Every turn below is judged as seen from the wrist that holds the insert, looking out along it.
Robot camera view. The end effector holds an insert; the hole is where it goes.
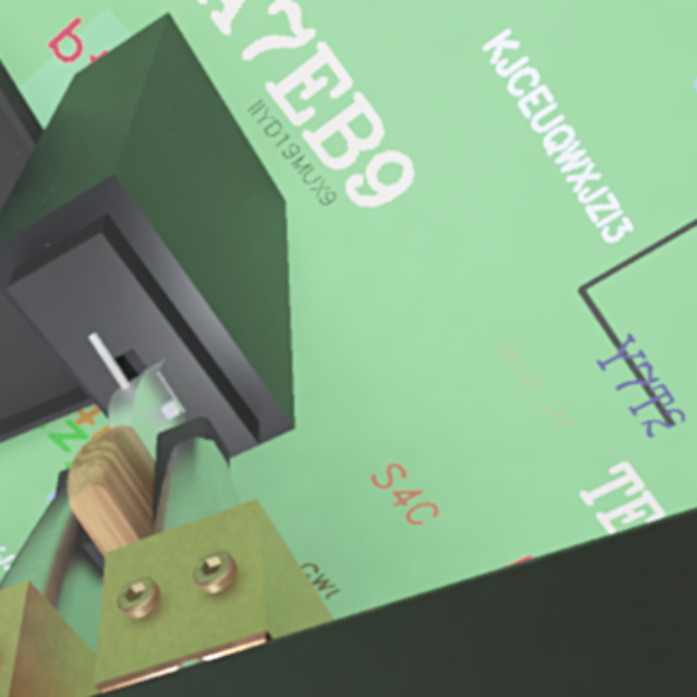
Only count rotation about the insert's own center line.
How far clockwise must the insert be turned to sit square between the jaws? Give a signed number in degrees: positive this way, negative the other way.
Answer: +7.1
